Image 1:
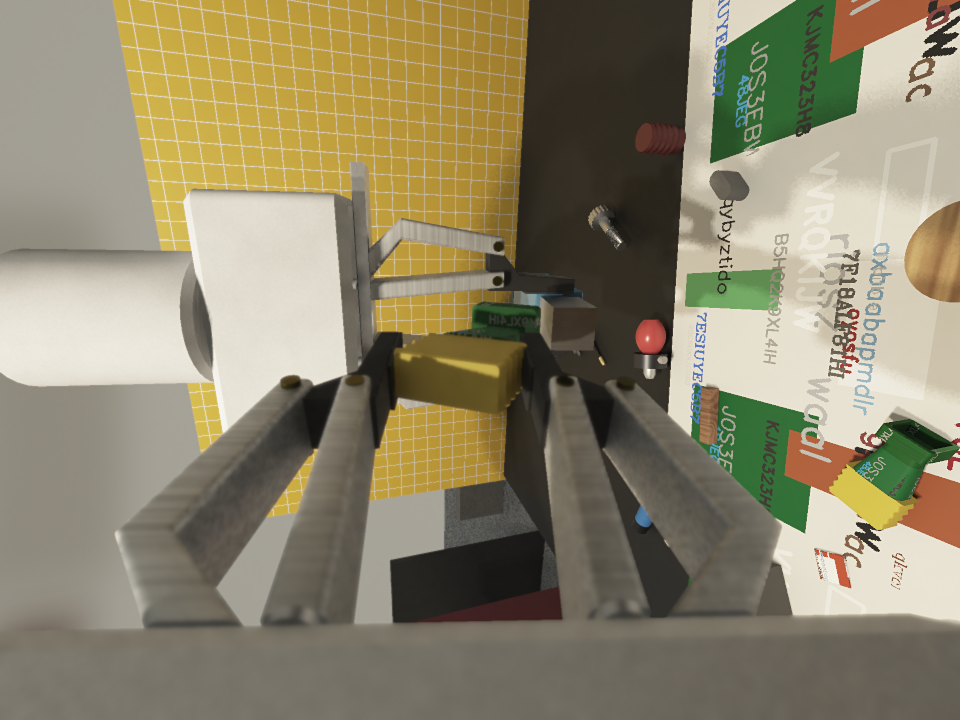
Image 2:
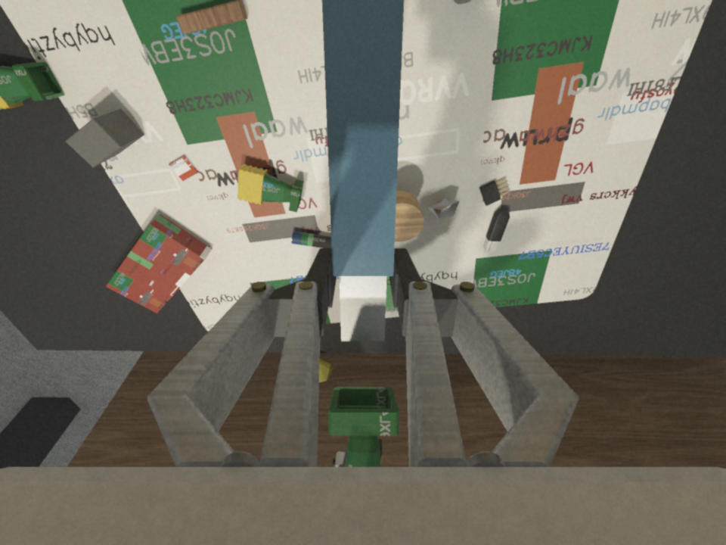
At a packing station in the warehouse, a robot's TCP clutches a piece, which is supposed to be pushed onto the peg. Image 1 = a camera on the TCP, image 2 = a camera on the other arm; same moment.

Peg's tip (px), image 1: [573, 329]
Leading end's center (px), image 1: [508, 334]
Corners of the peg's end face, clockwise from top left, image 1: [553, 307], [597, 307], [593, 350], [550, 350]
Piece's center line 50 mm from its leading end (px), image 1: [458, 371]
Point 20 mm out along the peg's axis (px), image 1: [586, 340]
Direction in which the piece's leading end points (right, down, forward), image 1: [0.35, -0.27, 0.90]
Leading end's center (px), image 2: [363, 397]
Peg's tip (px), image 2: [363, 329]
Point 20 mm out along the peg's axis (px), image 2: [363, 364]
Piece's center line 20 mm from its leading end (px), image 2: [363, 449]
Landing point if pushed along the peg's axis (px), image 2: [363, 371]
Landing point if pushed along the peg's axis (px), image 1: [505, 327]
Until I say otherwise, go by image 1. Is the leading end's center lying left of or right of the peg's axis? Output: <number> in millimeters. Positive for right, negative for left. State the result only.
-29.3
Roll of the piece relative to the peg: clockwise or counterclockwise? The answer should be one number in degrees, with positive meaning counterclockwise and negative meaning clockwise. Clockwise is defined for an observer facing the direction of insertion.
0
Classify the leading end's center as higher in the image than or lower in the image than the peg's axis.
Higher
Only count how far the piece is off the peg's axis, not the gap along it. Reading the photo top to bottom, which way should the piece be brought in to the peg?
Toward the bottom
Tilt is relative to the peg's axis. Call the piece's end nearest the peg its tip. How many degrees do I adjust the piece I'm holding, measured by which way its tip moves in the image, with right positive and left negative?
-23°
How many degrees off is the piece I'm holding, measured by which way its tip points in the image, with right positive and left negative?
23°
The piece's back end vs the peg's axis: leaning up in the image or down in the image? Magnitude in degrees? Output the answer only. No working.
0°
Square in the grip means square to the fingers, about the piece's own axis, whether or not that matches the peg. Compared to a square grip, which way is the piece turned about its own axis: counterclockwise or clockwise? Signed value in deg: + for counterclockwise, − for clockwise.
0
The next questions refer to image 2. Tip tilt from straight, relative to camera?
23° away from the camera.
